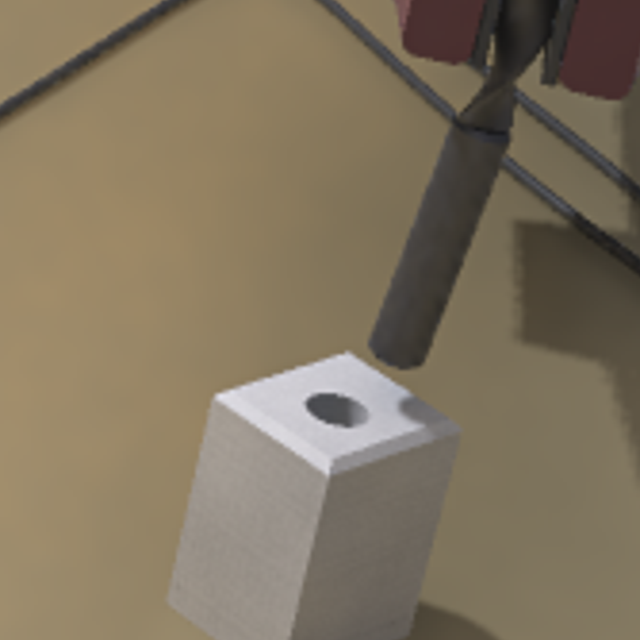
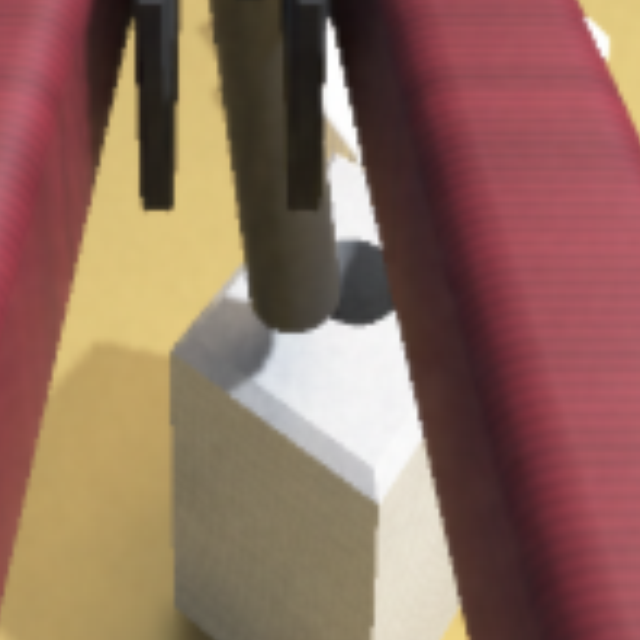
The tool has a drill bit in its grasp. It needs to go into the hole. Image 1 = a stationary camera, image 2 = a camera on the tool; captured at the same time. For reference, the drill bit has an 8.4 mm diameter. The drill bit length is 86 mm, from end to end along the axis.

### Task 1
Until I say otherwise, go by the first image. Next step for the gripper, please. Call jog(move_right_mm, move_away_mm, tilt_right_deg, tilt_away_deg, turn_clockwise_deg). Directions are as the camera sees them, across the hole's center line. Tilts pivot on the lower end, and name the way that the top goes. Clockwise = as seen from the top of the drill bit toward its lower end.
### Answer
jog(-5.9, -7.1, -6, 0, 0)
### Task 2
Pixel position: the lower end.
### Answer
(394, 356)
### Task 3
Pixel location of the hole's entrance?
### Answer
(337, 409)
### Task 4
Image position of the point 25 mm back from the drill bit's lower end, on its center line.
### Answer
(451, 208)
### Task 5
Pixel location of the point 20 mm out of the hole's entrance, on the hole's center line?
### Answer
(367, 287)
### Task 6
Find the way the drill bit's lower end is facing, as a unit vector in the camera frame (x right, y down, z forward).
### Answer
[-0.20, 0.85, 0.49]
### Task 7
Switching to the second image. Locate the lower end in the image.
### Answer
(296, 297)
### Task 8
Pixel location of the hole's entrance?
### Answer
(354, 281)
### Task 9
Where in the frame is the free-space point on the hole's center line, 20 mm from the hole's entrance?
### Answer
(360, 121)
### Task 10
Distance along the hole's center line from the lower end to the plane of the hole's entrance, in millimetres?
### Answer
6.8 mm
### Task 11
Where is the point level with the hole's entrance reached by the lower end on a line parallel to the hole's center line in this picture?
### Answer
(295, 351)
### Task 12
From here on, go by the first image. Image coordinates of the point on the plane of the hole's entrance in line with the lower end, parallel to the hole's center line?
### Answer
(384, 397)
